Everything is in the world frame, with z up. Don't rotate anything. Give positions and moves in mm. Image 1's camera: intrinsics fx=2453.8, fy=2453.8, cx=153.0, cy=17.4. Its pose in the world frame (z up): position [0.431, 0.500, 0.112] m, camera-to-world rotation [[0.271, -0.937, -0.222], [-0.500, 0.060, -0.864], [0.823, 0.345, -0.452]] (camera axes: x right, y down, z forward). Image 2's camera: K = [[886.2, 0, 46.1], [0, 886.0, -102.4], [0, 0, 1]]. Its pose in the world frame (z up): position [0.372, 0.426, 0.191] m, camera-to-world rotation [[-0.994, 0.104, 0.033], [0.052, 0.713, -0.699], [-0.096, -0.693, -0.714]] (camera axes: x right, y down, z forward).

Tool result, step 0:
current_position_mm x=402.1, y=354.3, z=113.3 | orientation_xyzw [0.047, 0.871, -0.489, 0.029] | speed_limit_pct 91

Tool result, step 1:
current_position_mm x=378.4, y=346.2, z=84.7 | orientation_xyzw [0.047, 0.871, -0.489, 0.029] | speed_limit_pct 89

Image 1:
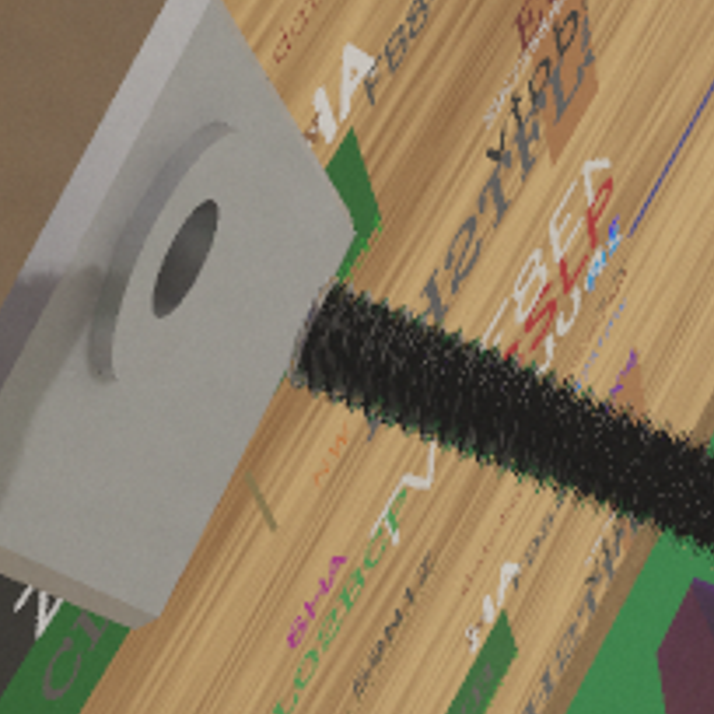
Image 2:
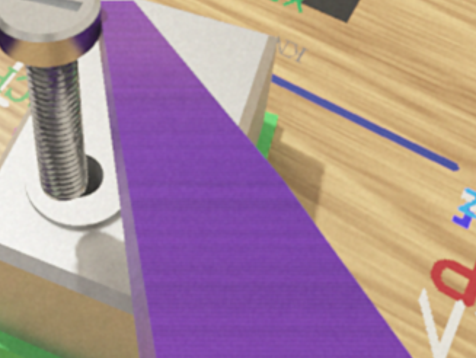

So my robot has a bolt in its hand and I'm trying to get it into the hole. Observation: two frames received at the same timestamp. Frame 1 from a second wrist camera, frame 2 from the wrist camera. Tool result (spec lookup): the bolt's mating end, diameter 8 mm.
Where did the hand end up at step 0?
x=402.1, y=354.3, z=113.3
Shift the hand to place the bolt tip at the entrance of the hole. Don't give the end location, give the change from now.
x=-2.1, y=-8.1, z=-13.8
